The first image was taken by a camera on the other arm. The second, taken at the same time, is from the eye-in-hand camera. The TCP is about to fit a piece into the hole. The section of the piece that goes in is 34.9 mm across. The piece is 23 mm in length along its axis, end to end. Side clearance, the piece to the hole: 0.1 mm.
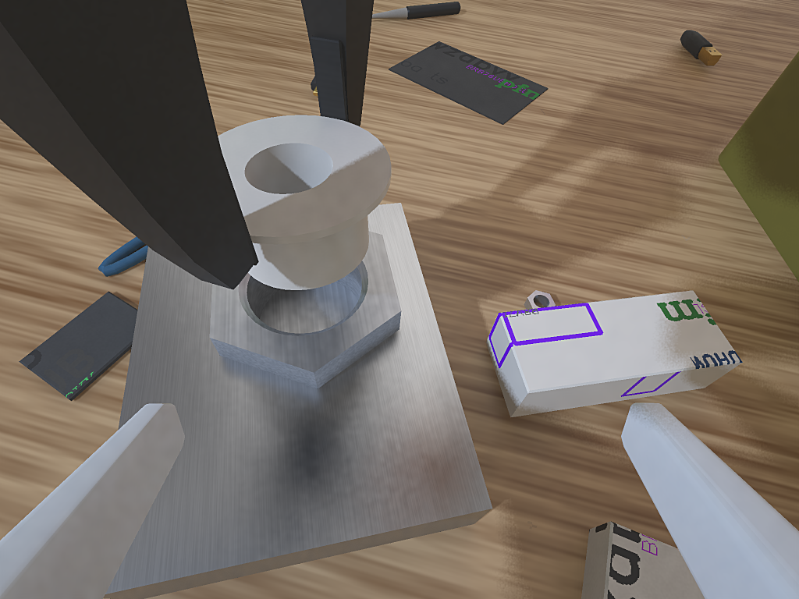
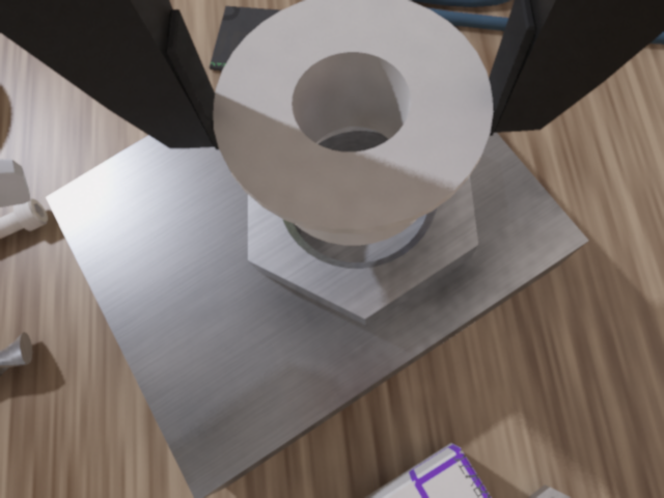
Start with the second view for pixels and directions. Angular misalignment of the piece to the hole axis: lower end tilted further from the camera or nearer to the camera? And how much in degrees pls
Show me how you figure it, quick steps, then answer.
If it were straight, the piece would be seen about 25° from end-on
It's seen about 29° from end-on
Its upper end leans 29 - 25 = 4° further from the camera, so its lower end points nearer to the camera
Answer: Nearer, 4°
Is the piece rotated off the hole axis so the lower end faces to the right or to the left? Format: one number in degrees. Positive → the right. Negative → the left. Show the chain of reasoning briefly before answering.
Lower end at (353, 167)
20 mm back along its center line: (351, 111)
If it were straight, that would be at (346, 118)
The difference has a component of 5.6 px to the right
At about 5.76 px/mm, that's 5.6 / 5.76 = 1.0 mm
Its upper end leans asin(1.0 / 20) = 3° that way, so its lower end points to the left
Answer: -3
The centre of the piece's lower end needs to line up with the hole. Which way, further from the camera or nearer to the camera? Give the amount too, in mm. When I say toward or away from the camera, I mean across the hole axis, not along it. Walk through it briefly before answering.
The second view: lower end at (353, 167), hole at (357, 191)
The first view: lower end at (304, 241), hole at (304, 281)
Let g be the gap along the axis, d the offset away from the second view's camera, and s the offset to the right in the second view
s ≈ -0.1 mm
In the second view it looks 4.9 mm out along the axis: 0.39 g + 0.92 d = 4.9
In the first view it looks 10.6 mm out along the axis: 0.63 g + 0.39 d + 0.68 s = 10.6
Solving: g = 18.5 mm, d = -2.5 mm
Answer: Further, 2.5 mm
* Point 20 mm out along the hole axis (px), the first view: (295, 235)
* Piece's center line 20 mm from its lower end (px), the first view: (291, 179)
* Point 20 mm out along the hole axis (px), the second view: (352, 153)
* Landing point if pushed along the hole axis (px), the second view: (358, 200)
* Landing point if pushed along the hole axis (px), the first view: (312, 283)
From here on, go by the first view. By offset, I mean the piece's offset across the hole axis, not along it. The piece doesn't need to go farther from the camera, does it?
Yes, it does.
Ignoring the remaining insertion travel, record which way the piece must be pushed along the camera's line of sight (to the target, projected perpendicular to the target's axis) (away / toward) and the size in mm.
Away, 1.3 mm
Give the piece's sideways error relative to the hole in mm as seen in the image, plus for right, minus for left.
+2.2 mm
